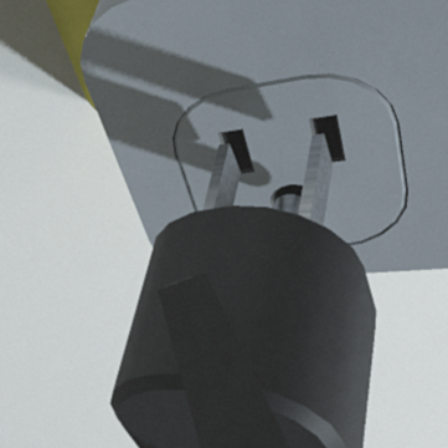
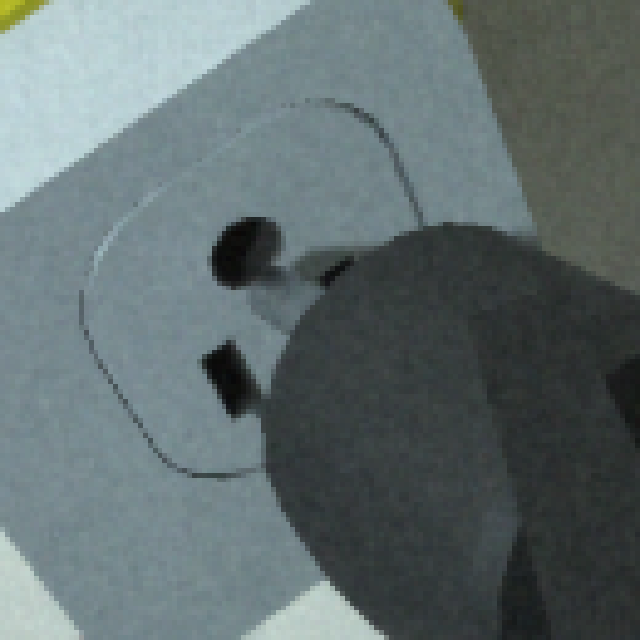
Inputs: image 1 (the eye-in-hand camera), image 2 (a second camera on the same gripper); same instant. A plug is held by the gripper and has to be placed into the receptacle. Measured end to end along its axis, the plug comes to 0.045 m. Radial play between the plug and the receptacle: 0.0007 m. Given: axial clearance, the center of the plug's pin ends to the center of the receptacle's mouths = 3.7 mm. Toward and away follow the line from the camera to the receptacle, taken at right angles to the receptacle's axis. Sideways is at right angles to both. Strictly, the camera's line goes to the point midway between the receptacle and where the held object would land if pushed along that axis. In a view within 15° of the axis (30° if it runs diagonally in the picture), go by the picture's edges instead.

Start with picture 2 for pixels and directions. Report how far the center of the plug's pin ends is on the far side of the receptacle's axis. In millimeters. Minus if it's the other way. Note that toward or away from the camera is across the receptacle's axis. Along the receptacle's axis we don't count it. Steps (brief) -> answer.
Picture 2: tip at (300, 340), receptacle at (271, 300)
Picture 1: tip at (283, 176), receptacle at (287, 172)
Let g be the gap along the axis, d the offset away from picture 2's camera, and s the offset downward in picture 2
s ≈ 0.7 mm
In picture 2 it looks 4.1 mm out along the axis: 0.67 g + 0.74 d = 4.1
In picture 1 it looks 0.6 mm out along the axis: 0.65 g - 0.67 d - 0.35 s = 0.6
Solving: g = 3.6 mm, d = 2.3 mm
Answer: 2.3
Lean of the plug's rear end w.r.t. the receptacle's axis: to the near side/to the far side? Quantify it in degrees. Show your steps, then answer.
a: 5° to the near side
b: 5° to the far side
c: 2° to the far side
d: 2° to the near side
If it were straight, the plug would be seen about 44° from end-on
It's seen about 39° from end-on
Its rear end leans 44 - 39 = 5° to the near side, so its tip points to the far side
Answer: a
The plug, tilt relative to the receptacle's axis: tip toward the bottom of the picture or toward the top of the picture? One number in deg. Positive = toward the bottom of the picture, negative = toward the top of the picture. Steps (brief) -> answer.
Tip at (300, 340)
20 mm back along its center line: (441, 435)
If it were straight, that would be at (433, 471)
The difference has a component of 31.5 px toward the top of the picture
At about 13.44 px/mm, that's 31.5 / 13.44 = 2.3 mm
Its rear end leans asin(2.3 / 20) = 7° that way, so its tip points toward the bottom of the picture
Answer: 7
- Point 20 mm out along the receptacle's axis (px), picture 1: (276, 268)
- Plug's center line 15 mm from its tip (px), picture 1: (267, 258)
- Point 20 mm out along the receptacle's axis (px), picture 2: (398, 424)
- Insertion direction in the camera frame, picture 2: [-0.38, -0.45, 0.81]
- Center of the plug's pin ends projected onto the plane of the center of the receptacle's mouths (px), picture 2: (279, 319)
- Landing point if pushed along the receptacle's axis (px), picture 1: (285, 160)
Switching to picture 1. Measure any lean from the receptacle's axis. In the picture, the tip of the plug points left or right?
right
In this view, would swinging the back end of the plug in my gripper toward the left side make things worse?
Yes
